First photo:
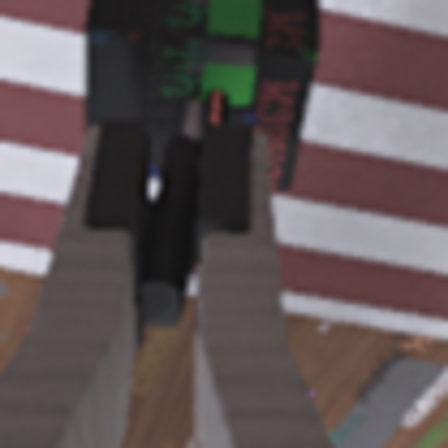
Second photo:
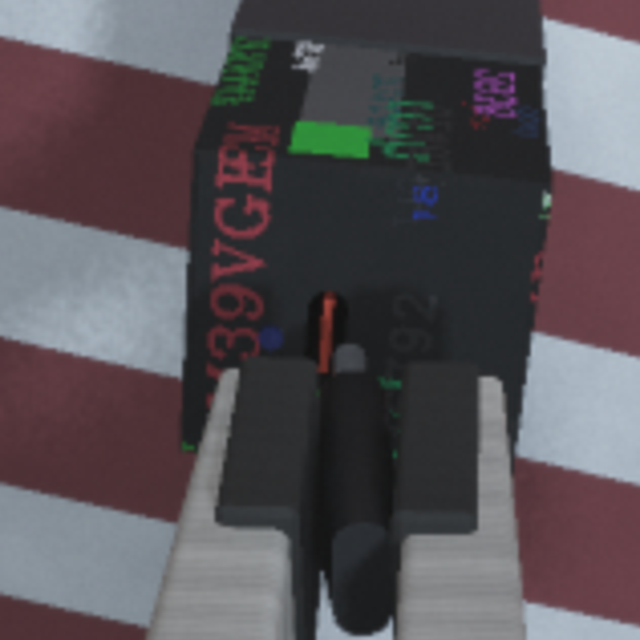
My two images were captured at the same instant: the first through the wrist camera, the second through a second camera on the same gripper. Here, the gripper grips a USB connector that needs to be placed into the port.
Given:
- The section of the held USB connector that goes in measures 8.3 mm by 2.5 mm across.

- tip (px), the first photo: [196, 120]
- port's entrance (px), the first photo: [215, 113]
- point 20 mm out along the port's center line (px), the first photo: [206, 244]
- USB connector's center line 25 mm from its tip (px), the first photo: [162, 292]
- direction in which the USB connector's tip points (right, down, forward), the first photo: [0.11, -0.78, 0.62]
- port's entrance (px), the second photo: [325, 341]
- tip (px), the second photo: [349, 388]
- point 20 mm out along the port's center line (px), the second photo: [307, 470]
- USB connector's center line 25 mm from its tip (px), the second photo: [361, 565]
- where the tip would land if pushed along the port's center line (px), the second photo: [351, 368]
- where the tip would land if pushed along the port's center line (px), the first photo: [198, 99]
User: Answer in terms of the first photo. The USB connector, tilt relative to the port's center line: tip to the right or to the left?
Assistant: right
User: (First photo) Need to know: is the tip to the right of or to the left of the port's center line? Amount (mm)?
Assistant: left, 2.3 mm
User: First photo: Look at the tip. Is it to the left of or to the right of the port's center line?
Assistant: left
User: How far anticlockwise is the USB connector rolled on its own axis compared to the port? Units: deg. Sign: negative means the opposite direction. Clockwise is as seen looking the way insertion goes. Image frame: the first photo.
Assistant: 5
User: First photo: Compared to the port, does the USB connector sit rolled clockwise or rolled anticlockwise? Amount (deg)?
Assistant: anticlockwise, 5°
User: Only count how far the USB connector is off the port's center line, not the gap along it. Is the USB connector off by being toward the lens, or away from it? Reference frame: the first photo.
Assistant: Toward the lens, 2.3 mm.
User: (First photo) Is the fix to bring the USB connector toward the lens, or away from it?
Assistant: Away from the lens, 2.3 mm.
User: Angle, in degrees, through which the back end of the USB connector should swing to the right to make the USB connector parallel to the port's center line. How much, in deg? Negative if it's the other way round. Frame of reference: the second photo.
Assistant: -5
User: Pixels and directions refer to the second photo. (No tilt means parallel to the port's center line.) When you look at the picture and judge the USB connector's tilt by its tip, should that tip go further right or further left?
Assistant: The tip should go further right.
